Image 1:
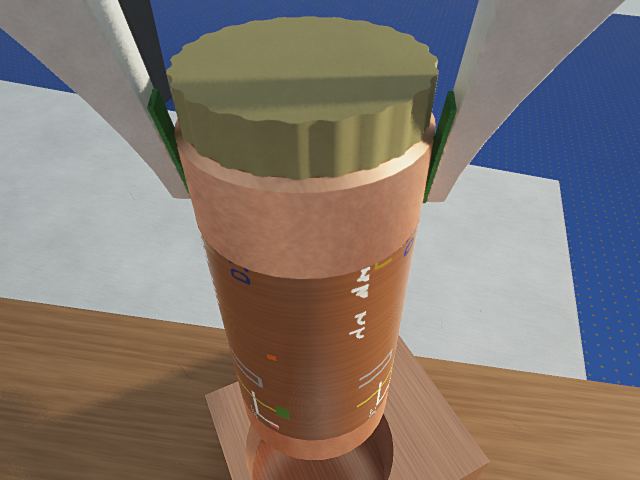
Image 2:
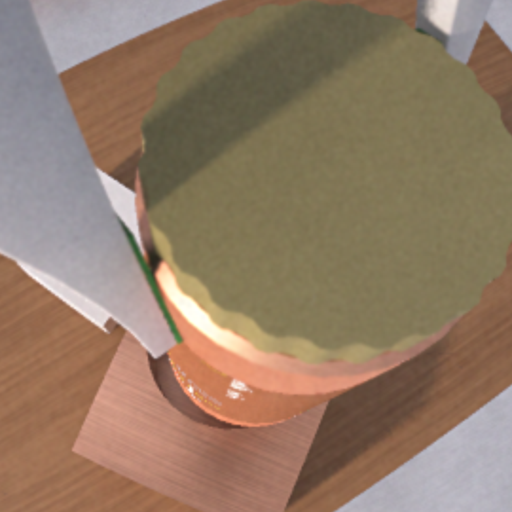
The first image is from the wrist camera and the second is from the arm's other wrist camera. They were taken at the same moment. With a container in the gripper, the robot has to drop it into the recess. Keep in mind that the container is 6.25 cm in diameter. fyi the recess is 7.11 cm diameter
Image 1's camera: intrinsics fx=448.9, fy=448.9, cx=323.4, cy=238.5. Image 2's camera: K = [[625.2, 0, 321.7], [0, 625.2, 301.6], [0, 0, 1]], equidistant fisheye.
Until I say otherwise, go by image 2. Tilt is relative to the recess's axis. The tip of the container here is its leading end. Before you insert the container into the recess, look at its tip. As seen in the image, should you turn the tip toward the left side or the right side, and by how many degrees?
The right side, 2 degrees

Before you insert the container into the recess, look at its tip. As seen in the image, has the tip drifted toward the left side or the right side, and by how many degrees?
The left side, 2 degrees

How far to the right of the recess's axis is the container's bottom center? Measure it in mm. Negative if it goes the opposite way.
8.1

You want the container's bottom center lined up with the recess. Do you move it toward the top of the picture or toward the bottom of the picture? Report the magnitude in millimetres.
5.0 mm up

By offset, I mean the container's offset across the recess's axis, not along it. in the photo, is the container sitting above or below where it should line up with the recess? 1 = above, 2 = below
2
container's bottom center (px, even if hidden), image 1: (315, 388)
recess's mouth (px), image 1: (319, 442)
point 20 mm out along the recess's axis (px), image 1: (320, 424)
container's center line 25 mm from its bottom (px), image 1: (314, 357)
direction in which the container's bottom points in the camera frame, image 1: [0.01, 0.73, 0.68]
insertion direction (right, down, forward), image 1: [-0.03, 0.72, 0.69]
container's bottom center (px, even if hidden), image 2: (253, 341)
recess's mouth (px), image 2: (230, 345)
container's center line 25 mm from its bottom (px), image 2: (260, 326)
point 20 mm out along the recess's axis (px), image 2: (231, 335)
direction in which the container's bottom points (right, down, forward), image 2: [-0.19, 0.25, 0.95]
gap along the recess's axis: 35.7 mm
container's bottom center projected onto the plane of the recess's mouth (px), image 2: (248, 357)
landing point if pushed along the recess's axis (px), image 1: (314, 423)
